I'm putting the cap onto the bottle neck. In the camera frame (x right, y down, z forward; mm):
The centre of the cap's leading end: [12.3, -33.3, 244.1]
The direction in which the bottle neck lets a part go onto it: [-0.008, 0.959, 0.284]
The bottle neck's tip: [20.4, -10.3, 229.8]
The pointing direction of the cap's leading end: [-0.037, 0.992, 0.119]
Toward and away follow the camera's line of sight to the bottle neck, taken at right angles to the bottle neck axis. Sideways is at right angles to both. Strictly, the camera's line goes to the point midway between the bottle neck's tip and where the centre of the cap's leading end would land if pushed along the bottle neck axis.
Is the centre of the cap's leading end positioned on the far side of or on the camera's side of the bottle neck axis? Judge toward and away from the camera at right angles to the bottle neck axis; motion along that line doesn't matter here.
far side

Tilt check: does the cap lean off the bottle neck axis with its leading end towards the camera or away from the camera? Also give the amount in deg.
9.8° towards

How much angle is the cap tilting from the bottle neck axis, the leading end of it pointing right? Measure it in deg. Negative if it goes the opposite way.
-1.0

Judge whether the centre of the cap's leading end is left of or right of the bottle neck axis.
left
